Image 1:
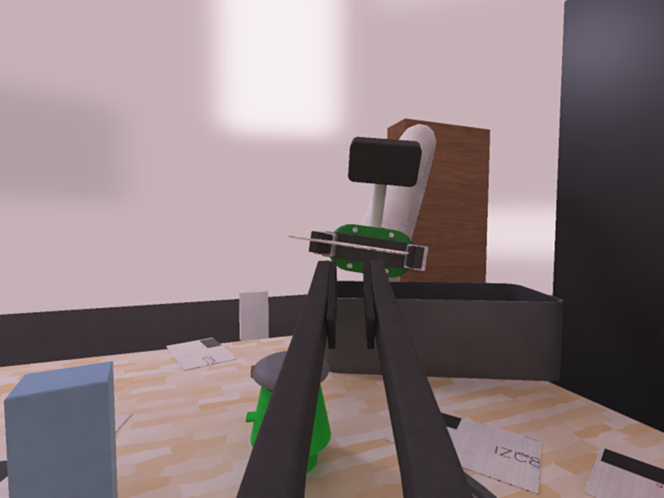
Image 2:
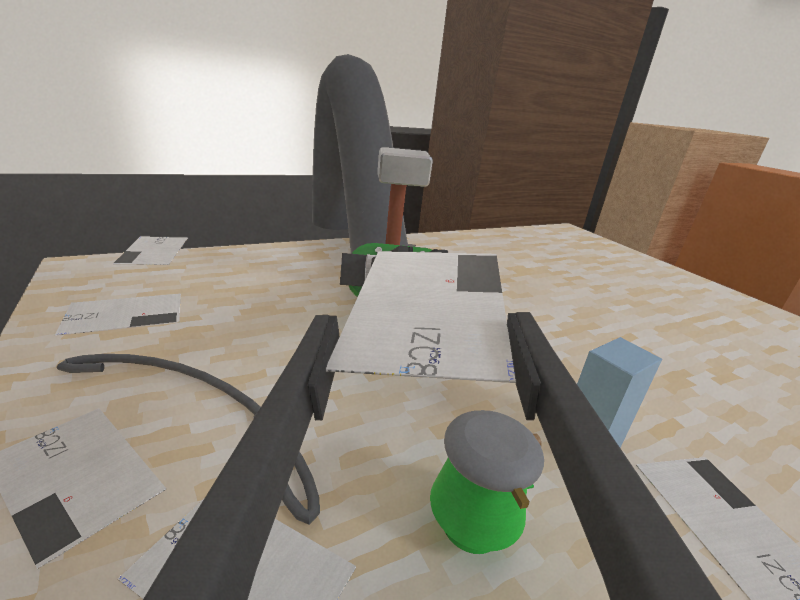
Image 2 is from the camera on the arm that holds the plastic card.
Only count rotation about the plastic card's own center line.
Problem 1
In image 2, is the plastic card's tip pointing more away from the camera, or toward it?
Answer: away
